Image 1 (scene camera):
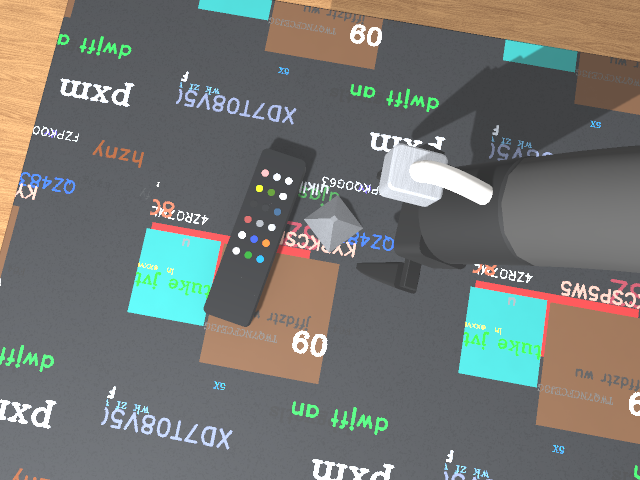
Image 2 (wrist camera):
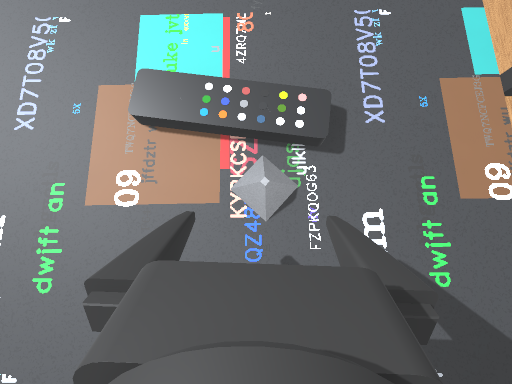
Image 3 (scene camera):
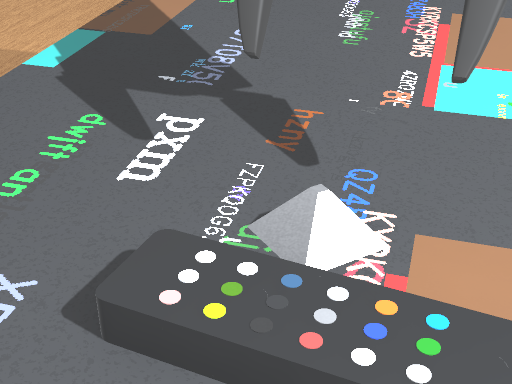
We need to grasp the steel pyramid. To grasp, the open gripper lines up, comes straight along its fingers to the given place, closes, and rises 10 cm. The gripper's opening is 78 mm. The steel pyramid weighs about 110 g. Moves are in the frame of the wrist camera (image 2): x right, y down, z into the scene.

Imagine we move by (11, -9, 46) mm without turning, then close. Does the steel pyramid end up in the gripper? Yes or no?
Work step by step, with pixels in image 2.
Open fingertips: (223, 199) and (323, 202)
Their height above the table: 17 mm
Way in: clear.
Between the pads: nothing. They close 2 mm short of it.
Answer: No

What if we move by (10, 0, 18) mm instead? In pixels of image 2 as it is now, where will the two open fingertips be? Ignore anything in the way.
(216, 213) and (333, 217)

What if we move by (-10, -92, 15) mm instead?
(185, 74) and (304, 77)

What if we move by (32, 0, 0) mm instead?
(248, 215) and (380, 220)

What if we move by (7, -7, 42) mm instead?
(217, 201) and (319, 204)
